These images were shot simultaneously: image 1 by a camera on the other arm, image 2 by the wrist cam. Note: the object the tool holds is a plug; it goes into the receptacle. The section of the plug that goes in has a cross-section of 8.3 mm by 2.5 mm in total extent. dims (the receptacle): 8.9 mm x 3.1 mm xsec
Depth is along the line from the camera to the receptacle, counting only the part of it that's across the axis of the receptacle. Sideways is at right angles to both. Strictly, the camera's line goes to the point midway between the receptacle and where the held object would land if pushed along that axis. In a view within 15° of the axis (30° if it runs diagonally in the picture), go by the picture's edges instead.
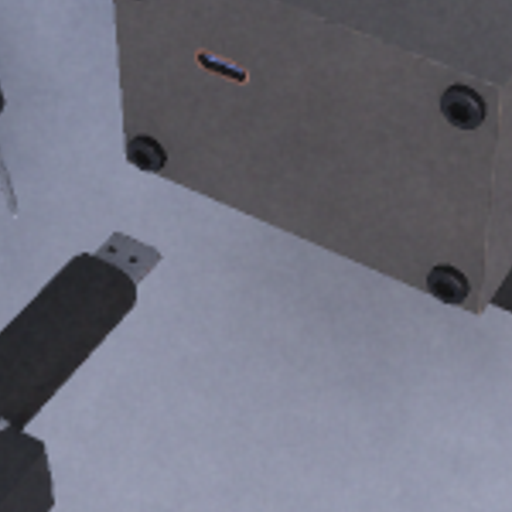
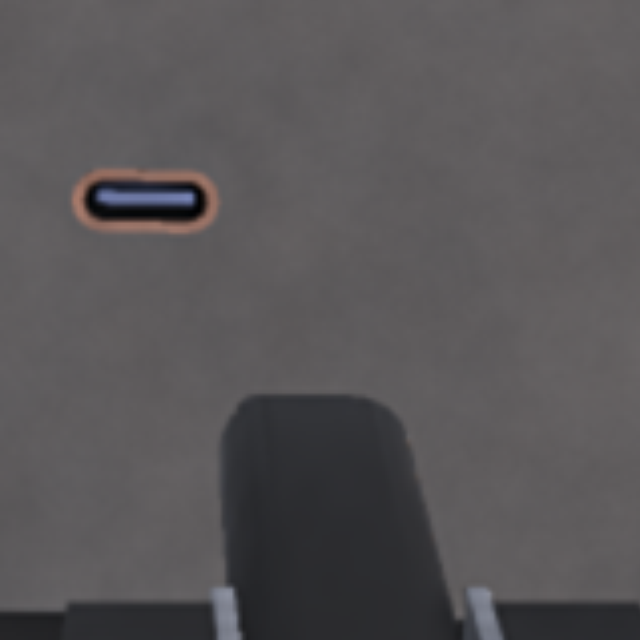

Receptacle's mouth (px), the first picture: [221, 66]
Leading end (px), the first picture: [138, 245]
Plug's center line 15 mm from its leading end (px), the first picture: [68, 319]
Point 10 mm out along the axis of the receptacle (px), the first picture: [184, 104]
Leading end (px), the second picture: [306, 414]
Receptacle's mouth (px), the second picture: [145, 200]
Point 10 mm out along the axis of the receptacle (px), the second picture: [147, 242]
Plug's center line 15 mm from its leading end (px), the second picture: [322, 514]
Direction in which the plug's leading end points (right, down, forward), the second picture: [0.02, -0.17, 0.98]
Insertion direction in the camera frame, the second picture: [0.01, -0.18, 0.98]
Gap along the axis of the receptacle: 34.1 mm
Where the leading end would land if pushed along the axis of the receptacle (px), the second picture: [271, 243]
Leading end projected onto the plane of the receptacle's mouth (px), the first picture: [270, 100]
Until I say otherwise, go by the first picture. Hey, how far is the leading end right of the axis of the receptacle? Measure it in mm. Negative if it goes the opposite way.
+9.2
